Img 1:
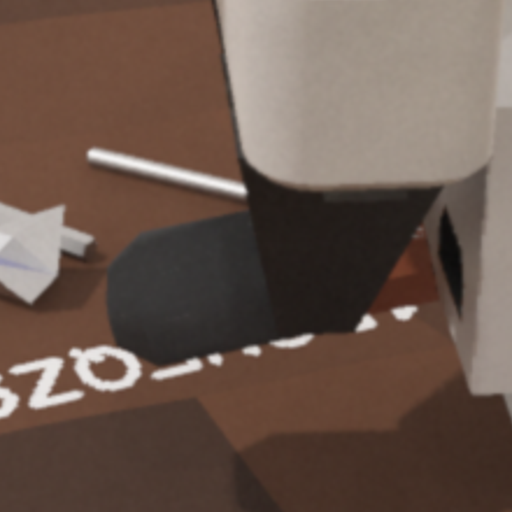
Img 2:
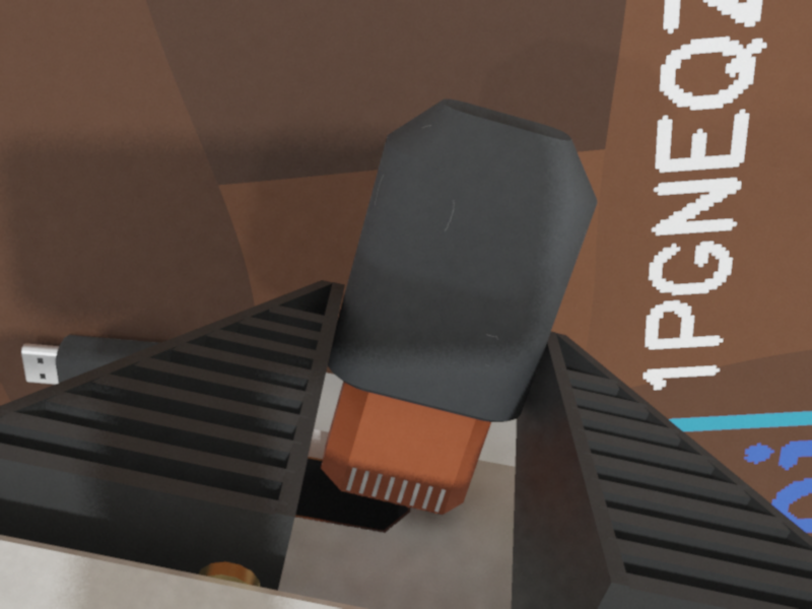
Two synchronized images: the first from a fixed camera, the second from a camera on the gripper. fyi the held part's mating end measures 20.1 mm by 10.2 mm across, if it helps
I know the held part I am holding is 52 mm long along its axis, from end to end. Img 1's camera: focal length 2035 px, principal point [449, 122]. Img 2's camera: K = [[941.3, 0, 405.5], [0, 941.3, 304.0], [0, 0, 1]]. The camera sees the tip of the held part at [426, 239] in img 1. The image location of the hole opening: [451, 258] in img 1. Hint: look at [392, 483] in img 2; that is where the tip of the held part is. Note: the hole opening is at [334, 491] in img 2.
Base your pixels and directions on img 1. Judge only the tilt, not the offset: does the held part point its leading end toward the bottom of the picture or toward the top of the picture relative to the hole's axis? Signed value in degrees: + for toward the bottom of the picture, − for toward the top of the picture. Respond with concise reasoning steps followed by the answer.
Leading end at [426, 239]
50 mm back along its center line: [123, 303]
If it were straight, that would be at [114, 252]
The difference has a component of 52.2 px toward the bottom of the picture
At about 6.29 px/mm, that's 52.2 / 6.29 = 8.3 mm
Its tail end leans asin(8.3 / 50) = 10° that way, so its leading end points toward the top of the picture
Answer: -10
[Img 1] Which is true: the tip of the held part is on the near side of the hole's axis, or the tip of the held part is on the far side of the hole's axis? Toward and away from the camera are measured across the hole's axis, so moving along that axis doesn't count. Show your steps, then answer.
Img 1: leading end at [426, 239], hole at [451, 258]
Img 2: leading end at [392, 483], hole at [334, 491]
Let g be the gap along the axis, d the offset away from img 1's camera, and s the offset downward in img 1
s ≈ -3.1 mm
In img 1 it looks 3.8 mm out along the axis: 0.98 g + 0.18 d = 3.8
In img 2 it looks 7.4 mm across the axis (right is positive): 0.8 d - 0.59 s = 7.4
Solving: g = 2.6 mm, d = 7.0 mm
Answer: far side
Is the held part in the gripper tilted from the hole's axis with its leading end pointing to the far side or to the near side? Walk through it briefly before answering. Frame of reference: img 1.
If it were straight, the held part would be seen about 80° from end-on
It's seen about 89° from end-on
Its tail end leans 89 - 80 = 9° to the far side, so its leading end points to the near side
Answer: near side
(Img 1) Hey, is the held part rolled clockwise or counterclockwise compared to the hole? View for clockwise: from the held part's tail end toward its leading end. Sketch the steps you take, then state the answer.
Across its leading end, its midline runs from [421, 214] to [431, 265]
Matched to the hole, that would run from [421, 213] to [432, 266]
So it's rolled about 2° clockwise
Answer: clockwise
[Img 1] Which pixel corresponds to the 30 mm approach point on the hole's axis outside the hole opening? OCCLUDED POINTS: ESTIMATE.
[262, 265]
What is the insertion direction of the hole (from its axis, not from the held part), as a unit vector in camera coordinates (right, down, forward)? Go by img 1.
[0.98, -0.03, 0.18]
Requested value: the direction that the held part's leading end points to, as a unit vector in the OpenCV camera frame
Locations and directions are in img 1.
[0.98, -0.20, 0.04]
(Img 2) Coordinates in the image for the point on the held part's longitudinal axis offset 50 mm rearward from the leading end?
[502, 133]
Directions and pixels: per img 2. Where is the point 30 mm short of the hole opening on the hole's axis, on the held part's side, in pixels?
[379, 318]
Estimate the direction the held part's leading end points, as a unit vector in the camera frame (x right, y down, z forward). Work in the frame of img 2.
[-0.27, 0.90, 0.35]
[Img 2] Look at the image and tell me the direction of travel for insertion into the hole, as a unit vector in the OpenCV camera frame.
[-0.22, 0.80, 0.56]
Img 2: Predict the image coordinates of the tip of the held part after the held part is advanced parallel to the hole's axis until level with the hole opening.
[388, 496]
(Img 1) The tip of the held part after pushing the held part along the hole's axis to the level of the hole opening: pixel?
[442, 239]
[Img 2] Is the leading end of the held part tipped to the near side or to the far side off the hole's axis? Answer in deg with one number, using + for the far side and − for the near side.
-13
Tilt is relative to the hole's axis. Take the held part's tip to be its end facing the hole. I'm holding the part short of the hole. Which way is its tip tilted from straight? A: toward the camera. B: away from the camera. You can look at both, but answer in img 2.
A
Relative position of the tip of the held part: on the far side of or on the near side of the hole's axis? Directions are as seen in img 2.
far side
